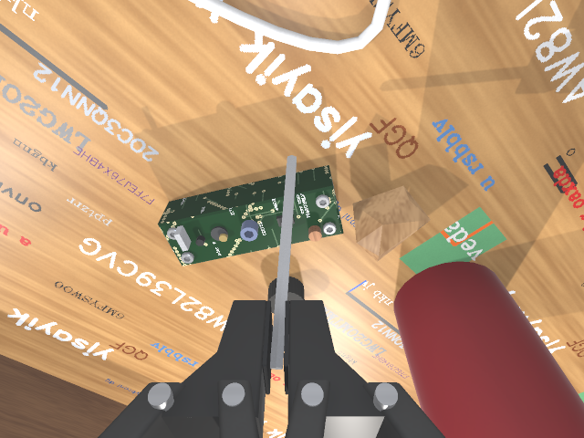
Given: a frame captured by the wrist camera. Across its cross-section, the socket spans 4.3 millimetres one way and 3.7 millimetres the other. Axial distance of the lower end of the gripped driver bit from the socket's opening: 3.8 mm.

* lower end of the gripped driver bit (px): (292, 157)
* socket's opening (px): (248, 234)
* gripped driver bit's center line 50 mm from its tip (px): (281, 297)
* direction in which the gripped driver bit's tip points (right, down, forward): [0.05, -0.86, 0.51]
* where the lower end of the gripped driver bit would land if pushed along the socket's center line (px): (292, 153)
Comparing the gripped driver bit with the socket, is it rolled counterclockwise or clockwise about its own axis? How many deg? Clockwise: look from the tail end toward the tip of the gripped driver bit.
Hard to tell from this view: probably between 33° clockwise and 0°. A closer look or another angle would help.
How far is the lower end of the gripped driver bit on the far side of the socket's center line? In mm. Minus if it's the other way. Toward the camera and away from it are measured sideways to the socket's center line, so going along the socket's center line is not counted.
-39
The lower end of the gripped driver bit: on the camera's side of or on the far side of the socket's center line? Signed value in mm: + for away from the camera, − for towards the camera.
-39
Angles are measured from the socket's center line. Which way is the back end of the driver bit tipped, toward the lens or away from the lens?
Away from the lens
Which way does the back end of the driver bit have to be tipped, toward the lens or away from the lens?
Toward the lens
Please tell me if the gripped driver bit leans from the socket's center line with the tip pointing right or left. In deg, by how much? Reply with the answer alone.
right, 1°
